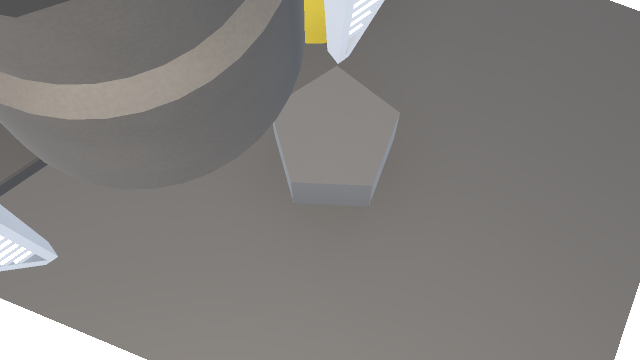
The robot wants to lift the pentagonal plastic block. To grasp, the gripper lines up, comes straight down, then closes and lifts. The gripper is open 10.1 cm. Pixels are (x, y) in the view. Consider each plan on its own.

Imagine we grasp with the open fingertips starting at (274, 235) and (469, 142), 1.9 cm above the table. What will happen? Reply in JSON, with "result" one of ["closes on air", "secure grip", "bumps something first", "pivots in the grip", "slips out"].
{"result": "slips out"}

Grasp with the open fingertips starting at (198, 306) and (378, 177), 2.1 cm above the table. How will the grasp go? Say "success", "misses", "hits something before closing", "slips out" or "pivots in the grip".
hits something before closing

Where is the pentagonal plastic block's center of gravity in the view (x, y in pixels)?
(333, 143)

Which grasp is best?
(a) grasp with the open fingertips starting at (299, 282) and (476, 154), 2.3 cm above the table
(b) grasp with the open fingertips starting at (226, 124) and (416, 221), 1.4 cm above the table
(b)
